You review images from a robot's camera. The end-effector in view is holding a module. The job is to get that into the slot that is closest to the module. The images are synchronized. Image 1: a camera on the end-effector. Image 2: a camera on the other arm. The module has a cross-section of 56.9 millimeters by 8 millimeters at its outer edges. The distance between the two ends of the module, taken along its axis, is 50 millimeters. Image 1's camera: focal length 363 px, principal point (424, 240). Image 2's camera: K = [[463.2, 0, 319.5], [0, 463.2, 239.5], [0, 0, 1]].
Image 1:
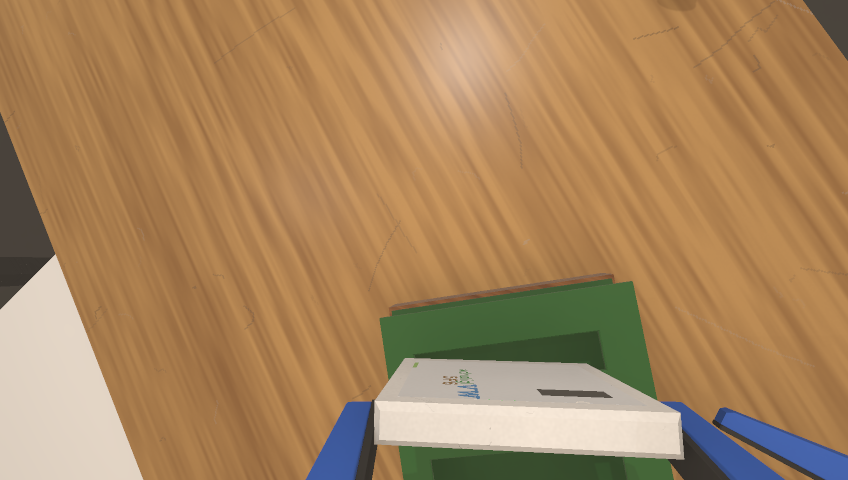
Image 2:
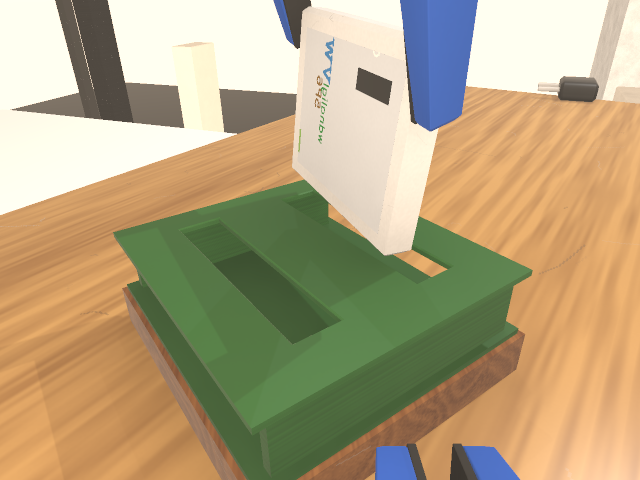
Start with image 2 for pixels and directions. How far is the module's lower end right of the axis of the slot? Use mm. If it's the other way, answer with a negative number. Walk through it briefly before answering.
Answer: Leading end at (342, 206), slot at (355, 228)
Gap along the axis ≈ 5.5 mm
Pushed straight in, it lands at (342, 223)
Its miss has a component of 13.2 px left
Scale that way ≈ 3.4 px/mm
Offset = 13.2 / 3.4 = 3.9 mm
So: -3.9

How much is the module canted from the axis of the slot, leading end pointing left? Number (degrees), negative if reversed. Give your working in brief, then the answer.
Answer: Leading end at (342, 206)
30 mm back along its center line: (355, 103)
If it were straight, that would be at (342, 102)
The difference has a component of 12.8 px right
At about 3.85 px/mm, that's 12.8 / 3.85 = 3.3 mm
Its tail end leans asin(3.3 / 30) = 6° that way, so its leading end points left
So: 6

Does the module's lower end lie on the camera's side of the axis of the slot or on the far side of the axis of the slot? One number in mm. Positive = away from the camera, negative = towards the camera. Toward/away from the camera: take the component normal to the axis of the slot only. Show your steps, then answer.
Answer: Image 2: leading end at (342, 206), slot at (355, 228)
Image 1: leading end at (493, 372), slot at (506, 362)
Let g be the gap along the axis, d the offset away from image 2's camera, and s the offset to the right in image 2
s ≈ -3.9 mm
In image 2 it looks 6.1 mm out along the axis: 0.89 g + 0.46 d + 0.01 s = 6.1
In image 1 it looks 2.1 mm out along the axis: 0.27 g - 0.68 d - 0.68 s = 2.1
Solving: g = 5.4 mm, d = 2.9 mm
So: 2.9

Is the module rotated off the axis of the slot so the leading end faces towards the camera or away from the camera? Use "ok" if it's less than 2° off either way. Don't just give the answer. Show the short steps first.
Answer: Leading end at (342, 206)
30 mm back along its center line: (355, 103)
If it were straight, that would be at (342, 102)
The difference has a component of 0.5 px towards the camera
At about 0.87 px/mm, that's 0.5 / 0.87 = 0.6 mm
Its tail end leans asin(0.6 / 30) = 1° that way, so its leading end points away from the camera
So: ok

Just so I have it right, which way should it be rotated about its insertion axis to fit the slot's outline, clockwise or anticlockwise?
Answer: Anticlockwise

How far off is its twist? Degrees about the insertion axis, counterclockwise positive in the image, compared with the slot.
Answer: -10
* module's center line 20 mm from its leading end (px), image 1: (502, 389)
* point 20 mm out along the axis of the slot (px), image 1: (512, 382)
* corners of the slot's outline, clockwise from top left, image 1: (413, 355), (598, 331), (606, 370), (419, 391)
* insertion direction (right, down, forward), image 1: [0.15, 0.06, 0.99]
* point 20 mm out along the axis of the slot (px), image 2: (356, 162)
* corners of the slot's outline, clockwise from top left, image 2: (281, 199), (312, 190), (452, 265), (417, 282)
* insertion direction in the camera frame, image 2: [0.02, 0.87, 0.49]
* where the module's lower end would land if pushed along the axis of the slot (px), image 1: (492, 367)

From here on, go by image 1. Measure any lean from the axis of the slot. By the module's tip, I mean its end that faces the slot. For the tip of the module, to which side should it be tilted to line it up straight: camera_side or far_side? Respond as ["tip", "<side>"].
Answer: ["tip", "camera_side"]

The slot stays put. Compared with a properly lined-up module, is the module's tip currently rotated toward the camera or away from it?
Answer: The tip is rotated 4° away from the camera.
